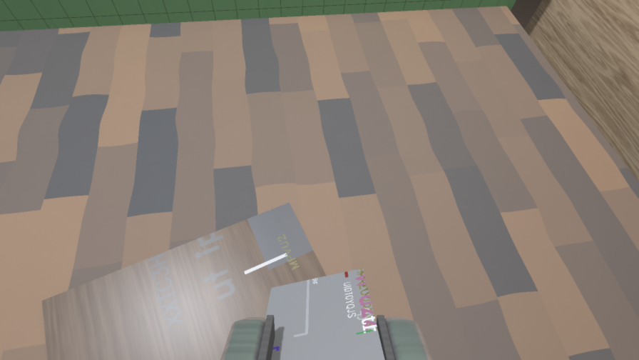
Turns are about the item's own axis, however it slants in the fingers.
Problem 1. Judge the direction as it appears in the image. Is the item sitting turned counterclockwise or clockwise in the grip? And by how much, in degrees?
counterclockwise, 13 deg
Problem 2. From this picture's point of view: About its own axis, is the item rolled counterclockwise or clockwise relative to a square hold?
counterclockwise
